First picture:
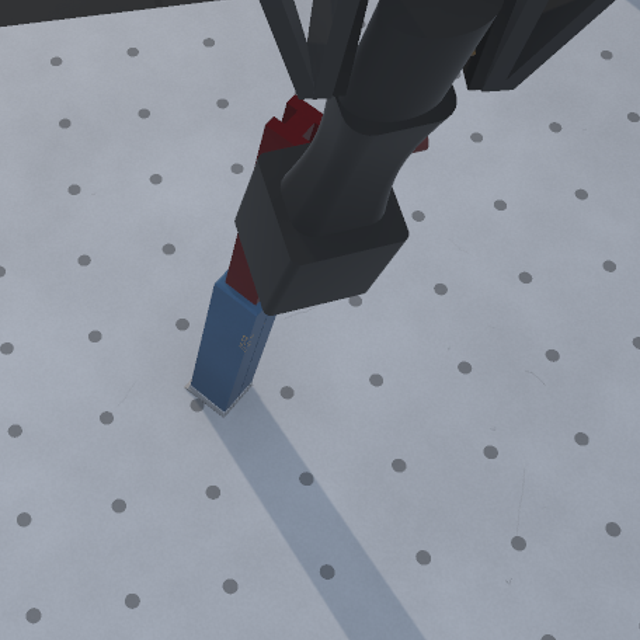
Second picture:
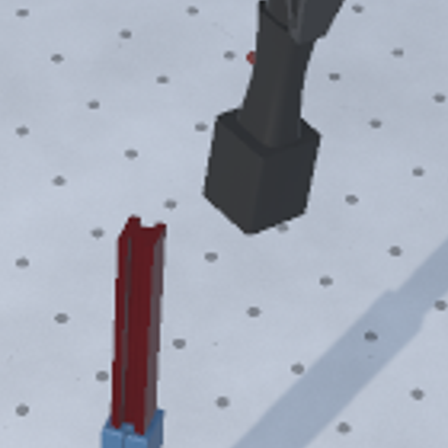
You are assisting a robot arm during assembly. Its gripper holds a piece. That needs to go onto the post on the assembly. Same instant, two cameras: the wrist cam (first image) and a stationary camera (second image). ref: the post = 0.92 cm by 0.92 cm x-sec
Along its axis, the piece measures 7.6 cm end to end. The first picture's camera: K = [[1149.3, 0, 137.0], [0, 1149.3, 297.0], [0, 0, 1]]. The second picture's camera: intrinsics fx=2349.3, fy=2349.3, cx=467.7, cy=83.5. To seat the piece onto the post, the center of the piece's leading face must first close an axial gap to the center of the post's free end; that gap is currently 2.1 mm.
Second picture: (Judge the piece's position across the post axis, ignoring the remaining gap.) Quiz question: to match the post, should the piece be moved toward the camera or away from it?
Toward it

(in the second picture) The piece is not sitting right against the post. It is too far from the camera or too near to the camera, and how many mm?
Too far from the camera, by 10 mm.

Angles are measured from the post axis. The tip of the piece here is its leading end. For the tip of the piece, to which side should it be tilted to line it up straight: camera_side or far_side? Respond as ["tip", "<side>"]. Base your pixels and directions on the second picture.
["tip", "far_side"]

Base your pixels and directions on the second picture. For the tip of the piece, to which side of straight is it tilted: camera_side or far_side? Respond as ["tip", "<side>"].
["tip", "camera_side"]

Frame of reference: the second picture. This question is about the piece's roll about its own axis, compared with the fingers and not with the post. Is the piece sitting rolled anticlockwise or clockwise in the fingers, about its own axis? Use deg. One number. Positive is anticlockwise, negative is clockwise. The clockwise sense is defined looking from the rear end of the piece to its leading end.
12.3

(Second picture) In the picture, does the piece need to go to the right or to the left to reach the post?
It needs to go to the left.

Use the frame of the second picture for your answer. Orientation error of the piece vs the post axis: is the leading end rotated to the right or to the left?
left

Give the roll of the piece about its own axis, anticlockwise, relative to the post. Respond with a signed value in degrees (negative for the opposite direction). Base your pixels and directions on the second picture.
-34.0

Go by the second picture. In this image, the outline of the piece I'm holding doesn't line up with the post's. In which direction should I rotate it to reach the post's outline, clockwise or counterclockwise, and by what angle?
Counterclockwise, 34.0°.

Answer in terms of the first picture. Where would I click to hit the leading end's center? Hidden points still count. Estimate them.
[300, 254]

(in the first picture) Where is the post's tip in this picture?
[299, 123]

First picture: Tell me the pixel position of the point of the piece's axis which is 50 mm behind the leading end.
[378, 115]

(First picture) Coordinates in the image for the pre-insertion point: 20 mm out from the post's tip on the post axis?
[320, 56]

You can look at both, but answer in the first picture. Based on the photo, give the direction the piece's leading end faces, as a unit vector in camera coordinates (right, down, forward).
[-0.07, 0.33, 0.94]

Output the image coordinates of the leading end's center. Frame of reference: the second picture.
[253, 204]

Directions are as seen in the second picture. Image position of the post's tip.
[142, 231]

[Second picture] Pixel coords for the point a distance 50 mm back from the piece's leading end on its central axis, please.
[285, 38]

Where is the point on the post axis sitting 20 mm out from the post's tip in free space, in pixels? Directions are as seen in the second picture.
[145, 169]

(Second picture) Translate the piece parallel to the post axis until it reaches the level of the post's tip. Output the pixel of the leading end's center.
[253, 210]

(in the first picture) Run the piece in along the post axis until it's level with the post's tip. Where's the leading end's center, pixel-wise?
[298, 260]
